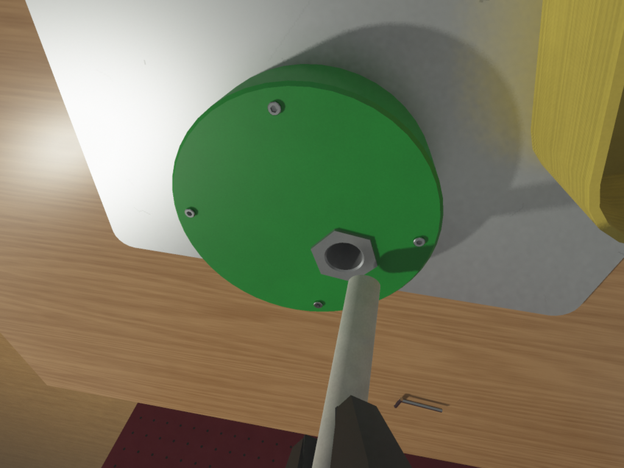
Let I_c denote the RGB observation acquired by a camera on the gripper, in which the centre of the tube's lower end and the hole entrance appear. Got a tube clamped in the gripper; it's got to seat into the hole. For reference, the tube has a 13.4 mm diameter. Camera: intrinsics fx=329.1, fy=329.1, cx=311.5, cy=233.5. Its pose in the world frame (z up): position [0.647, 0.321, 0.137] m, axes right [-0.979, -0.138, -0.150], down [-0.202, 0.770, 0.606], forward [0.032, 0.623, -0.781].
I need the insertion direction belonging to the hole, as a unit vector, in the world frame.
[0.00, 0.00, -1.00]
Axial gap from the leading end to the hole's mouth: 9.4 mm
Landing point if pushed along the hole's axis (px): [364, 269]
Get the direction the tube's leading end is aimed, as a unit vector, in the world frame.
[-0.06, -0.14, -0.99]
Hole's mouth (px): [344, 257]
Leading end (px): [364, 284]
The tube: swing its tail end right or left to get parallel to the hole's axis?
Right
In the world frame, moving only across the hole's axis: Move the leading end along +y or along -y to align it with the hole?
-y
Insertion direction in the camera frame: [0.15, -0.61, 0.78]
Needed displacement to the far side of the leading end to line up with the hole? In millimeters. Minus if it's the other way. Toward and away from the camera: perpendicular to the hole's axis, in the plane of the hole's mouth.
-5.8
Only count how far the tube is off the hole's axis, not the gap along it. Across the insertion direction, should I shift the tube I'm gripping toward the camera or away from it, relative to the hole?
I should shift it toward the camera.
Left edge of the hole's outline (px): [326, 256]
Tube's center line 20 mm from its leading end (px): [357, 327]
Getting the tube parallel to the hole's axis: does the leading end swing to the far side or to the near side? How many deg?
7° to the far side
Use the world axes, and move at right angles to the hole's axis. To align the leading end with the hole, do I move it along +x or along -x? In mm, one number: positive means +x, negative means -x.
10.1
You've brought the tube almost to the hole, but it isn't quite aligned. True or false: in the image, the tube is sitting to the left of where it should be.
False
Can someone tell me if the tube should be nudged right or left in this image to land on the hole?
It should be nudged left.
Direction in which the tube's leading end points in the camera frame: [0.23, -0.69, 0.68]
